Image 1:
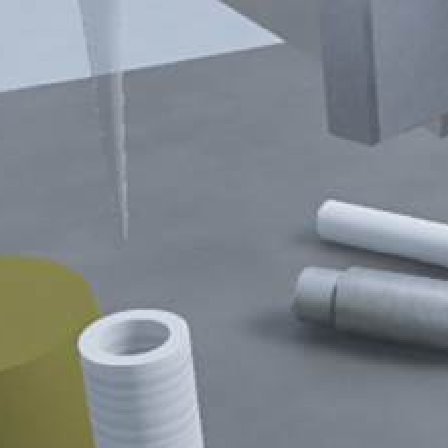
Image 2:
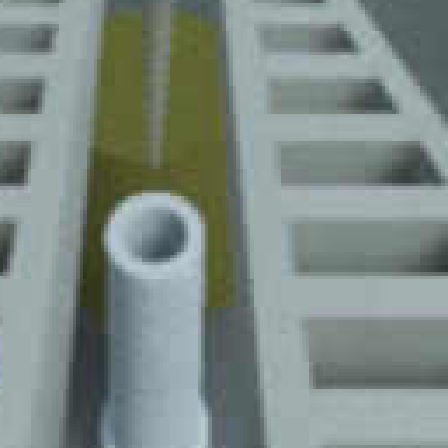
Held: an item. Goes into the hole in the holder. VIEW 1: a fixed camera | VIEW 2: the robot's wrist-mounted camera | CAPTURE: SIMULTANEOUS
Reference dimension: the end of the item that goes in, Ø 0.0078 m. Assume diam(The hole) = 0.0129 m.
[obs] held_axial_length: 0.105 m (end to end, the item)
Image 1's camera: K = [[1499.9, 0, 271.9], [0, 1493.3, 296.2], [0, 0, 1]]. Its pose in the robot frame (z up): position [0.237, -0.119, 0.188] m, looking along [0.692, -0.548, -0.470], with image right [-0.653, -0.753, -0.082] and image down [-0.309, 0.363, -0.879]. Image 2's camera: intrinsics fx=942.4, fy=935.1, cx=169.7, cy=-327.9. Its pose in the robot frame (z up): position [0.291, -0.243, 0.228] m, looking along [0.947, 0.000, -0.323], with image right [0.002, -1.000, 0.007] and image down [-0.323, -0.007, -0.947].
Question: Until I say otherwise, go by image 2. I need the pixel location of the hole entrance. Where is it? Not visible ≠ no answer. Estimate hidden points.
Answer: [155, 233]

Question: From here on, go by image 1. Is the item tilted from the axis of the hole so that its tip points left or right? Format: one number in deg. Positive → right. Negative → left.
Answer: -2.2

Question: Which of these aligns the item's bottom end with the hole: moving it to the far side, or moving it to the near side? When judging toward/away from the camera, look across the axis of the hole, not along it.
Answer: far side

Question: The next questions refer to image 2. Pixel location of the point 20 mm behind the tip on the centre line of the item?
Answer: [155, 80]

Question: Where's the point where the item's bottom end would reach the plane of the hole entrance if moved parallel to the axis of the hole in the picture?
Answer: [153, 241]

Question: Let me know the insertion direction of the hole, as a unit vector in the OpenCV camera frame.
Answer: [-0.01, 0.95, 0.32]

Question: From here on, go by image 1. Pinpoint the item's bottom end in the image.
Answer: [122, 235]

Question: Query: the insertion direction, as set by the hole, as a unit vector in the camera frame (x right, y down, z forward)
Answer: [0.08, 0.88, 0.47]

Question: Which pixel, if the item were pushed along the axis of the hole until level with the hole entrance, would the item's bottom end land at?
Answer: [137, 341]

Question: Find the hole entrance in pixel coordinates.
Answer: [133, 336]

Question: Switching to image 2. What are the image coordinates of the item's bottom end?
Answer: [153, 161]

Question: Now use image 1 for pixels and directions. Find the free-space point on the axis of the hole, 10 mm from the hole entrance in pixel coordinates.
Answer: [126, 286]

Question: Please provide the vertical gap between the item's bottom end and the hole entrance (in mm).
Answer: 20

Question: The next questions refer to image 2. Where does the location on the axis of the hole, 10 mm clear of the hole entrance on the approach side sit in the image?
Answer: [155, 195]

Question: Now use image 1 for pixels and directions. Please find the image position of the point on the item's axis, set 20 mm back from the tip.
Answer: [111, 124]
